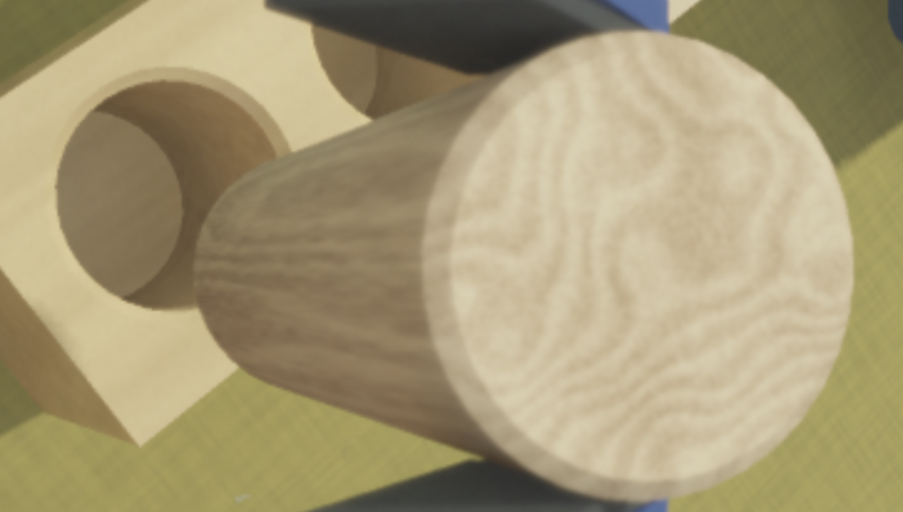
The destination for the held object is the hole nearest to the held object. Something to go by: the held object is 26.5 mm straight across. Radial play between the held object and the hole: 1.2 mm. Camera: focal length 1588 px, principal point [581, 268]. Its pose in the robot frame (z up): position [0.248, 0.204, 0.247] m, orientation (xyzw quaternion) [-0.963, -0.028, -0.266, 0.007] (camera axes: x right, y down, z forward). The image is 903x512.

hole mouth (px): [178, 195]
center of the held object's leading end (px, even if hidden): [313, 272]
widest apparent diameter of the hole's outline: 235 px
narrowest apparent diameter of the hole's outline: 228 px
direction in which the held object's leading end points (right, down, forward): [-0.36, 0.01, 0.93]
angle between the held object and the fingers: 38°
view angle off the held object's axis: 12°
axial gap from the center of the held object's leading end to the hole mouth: 27.2 mm
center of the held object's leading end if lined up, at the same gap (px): [252, 186]
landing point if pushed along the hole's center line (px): [233, 272]
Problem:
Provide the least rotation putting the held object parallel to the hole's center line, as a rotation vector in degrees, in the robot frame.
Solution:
[0, 10, 0]
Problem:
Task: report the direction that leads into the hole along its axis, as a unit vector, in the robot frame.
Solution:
[0.00, 0.00, -1.00]
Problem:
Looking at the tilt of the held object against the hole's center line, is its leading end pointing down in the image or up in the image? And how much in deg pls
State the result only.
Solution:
down, 1°
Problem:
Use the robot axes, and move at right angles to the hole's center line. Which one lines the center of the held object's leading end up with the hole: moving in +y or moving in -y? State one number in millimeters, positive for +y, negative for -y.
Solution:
9.0
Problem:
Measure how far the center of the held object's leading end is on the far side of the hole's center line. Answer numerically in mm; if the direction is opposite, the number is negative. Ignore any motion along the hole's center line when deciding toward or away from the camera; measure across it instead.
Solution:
6.4
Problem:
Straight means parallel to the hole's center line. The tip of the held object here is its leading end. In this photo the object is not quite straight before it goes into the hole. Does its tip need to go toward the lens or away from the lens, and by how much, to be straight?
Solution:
Toward the lens, 10°
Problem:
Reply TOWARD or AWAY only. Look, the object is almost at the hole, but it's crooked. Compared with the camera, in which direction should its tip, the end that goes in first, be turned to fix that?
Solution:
TOWARD
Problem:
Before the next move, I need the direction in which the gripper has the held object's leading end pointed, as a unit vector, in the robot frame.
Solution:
[0.17, 0.00, -0.99]
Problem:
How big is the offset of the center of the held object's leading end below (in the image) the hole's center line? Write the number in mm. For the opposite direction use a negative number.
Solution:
9.9
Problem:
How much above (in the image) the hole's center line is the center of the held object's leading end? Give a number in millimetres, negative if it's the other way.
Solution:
-9.9
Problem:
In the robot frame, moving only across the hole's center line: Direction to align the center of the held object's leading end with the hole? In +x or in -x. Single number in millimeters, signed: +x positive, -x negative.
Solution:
-7.6
